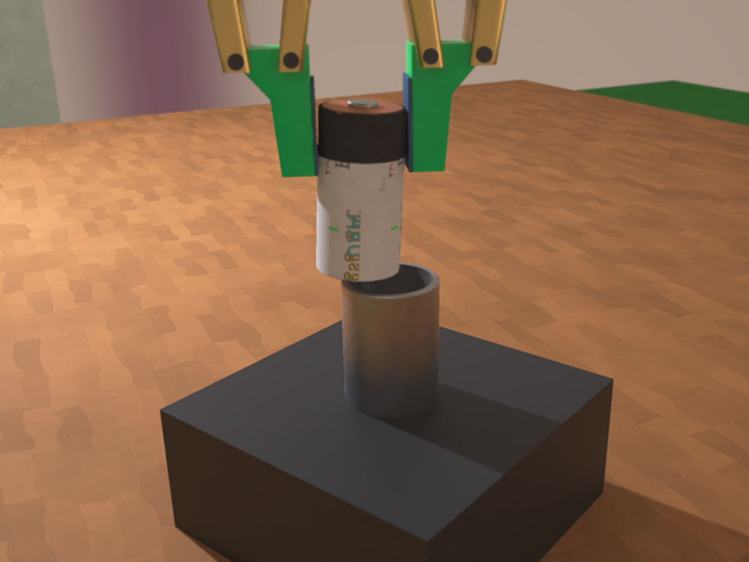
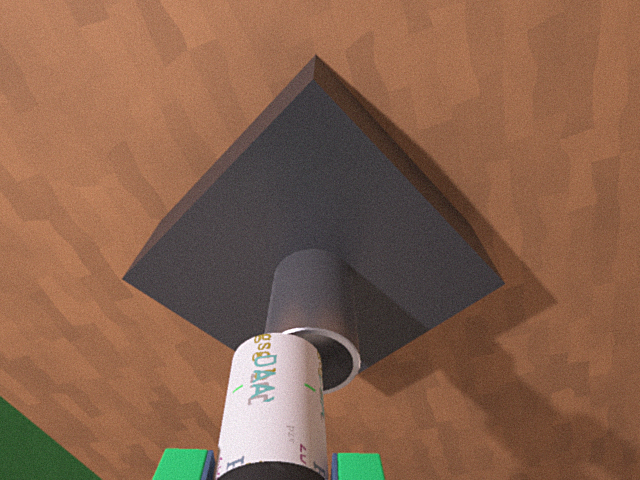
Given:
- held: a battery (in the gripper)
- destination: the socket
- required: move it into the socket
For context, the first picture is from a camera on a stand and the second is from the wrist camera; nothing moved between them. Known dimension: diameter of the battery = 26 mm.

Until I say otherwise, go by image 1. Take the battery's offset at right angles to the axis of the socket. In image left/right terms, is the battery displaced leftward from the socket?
Yes
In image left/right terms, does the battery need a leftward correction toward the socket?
No
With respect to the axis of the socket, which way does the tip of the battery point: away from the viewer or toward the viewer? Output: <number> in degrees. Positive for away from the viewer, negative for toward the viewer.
0
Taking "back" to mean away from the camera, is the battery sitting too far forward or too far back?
too far back
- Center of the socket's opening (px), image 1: (390, 278)
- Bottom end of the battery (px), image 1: (358, 267)
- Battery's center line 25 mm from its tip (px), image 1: (360, 189)
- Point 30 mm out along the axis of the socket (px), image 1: (388, 184)
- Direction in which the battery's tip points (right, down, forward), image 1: [-0.04, 0.93, 0.36]
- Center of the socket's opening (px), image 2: (310, 364)
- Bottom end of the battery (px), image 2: (277, 363)
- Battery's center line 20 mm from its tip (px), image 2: (274, 426)
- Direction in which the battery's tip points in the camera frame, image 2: [-0.05, -0.54, 0.84]
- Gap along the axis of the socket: 2.9 mm
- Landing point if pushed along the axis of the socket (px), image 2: (278, 355)
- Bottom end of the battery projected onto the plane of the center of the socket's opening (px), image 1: (358, 275)
